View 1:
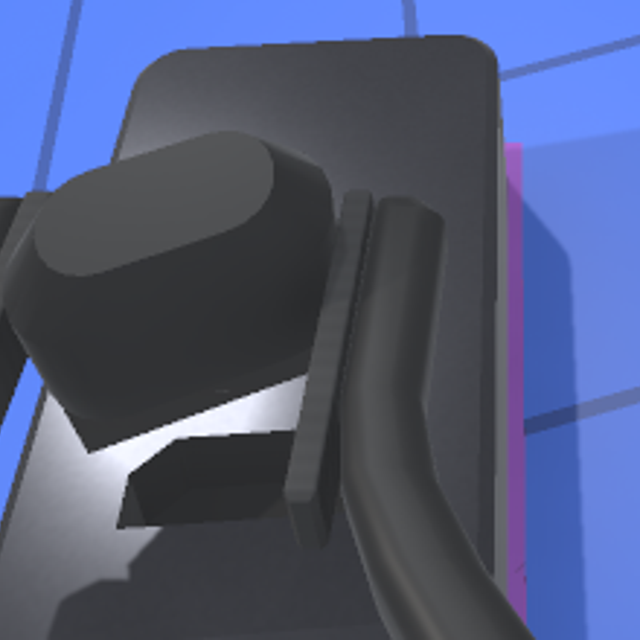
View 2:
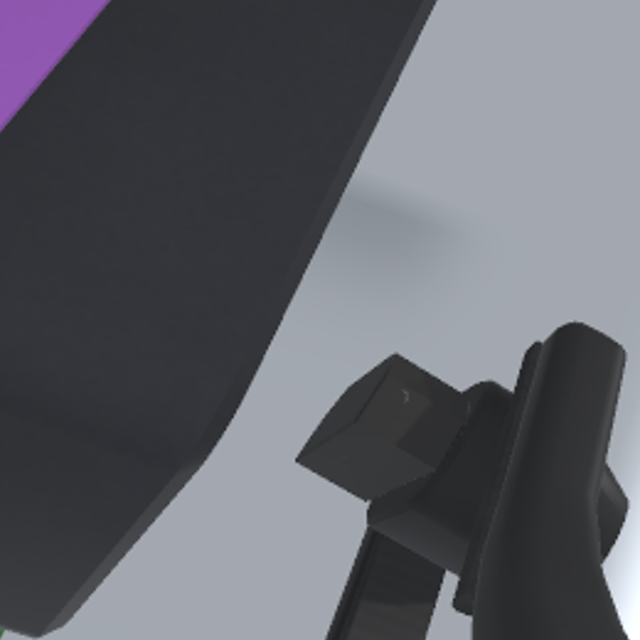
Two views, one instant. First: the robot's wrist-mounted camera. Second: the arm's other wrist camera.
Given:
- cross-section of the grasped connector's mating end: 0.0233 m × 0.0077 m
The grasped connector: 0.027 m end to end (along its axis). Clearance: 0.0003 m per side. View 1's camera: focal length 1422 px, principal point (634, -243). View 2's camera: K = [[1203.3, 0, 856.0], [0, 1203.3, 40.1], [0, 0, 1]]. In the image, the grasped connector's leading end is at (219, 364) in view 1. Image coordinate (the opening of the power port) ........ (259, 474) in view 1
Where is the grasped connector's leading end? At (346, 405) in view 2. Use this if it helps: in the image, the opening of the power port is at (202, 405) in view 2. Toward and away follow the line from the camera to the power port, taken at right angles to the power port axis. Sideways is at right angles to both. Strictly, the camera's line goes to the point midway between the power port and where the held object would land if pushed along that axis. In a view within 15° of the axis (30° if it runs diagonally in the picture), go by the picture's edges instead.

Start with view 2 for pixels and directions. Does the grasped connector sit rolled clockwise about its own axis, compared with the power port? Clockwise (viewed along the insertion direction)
no

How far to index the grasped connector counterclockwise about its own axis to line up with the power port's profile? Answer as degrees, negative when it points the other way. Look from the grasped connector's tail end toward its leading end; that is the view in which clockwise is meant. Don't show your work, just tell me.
-18

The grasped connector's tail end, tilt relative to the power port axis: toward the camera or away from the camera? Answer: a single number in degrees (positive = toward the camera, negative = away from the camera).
+4

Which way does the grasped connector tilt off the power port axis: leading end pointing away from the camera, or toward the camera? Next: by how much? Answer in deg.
away, 4°

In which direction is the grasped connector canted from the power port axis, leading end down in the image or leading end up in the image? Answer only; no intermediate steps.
up

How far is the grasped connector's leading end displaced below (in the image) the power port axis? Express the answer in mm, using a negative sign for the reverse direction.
-4.4

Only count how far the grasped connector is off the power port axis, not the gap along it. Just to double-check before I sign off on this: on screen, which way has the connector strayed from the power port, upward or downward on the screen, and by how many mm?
Upward, 4.4 mm

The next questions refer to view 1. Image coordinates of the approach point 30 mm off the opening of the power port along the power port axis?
(205, 260)

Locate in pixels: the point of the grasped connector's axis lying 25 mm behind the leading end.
(161, 214)

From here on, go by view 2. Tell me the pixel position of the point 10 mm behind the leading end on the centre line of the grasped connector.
(436, 458)

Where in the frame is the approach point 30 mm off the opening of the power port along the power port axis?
(501, 521)

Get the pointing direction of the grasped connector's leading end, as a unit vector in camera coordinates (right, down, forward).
[-0.76, -0.59, -0.26]

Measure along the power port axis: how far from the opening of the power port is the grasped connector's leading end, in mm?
11.2 mm

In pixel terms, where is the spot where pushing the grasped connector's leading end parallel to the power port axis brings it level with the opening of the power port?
(230, 357)

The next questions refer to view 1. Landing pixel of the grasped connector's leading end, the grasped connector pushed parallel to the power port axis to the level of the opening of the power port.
(238, 438)
